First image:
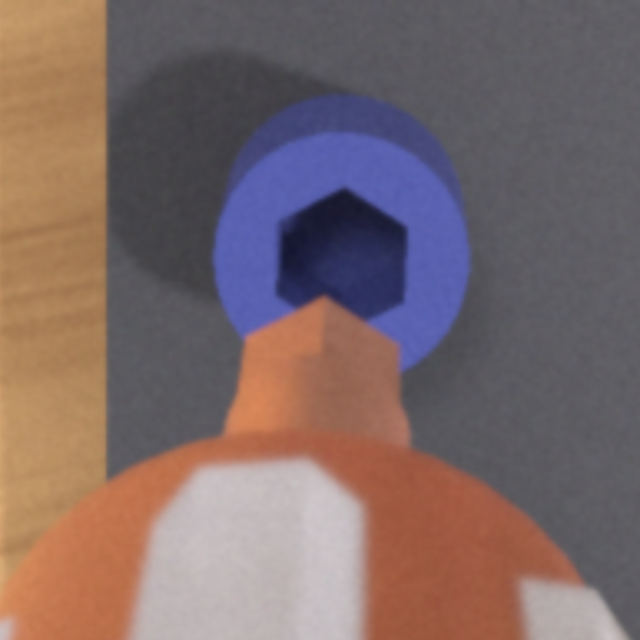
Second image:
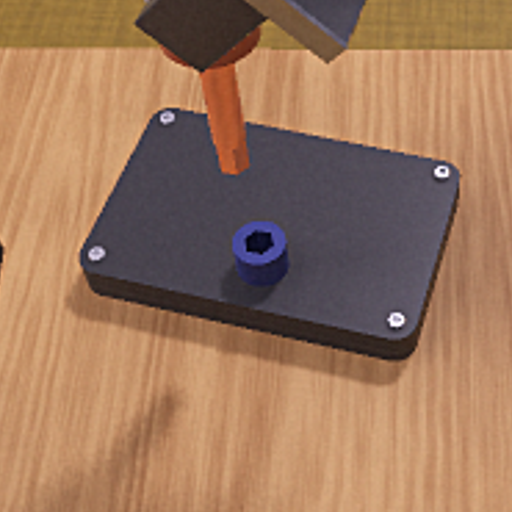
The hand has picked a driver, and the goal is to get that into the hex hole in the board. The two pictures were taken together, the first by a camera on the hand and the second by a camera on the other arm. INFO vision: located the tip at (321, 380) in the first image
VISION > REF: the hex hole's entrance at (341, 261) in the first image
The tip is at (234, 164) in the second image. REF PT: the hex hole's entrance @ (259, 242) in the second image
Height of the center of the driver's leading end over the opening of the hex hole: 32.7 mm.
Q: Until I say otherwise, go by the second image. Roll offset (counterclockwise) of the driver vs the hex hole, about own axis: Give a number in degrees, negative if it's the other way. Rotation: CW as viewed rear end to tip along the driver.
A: 0
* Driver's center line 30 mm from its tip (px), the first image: (307, 606)
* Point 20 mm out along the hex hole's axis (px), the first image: (337, 359)
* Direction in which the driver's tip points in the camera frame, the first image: [-0.01, -0.45, 0.89]
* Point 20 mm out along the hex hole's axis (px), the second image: (250, 196)
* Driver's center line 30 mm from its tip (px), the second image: (218, 78)
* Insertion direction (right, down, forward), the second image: [0.00, 0.60, 0.80]
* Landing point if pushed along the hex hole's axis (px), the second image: (249, 242)
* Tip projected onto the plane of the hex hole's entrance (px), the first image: (331, 216)
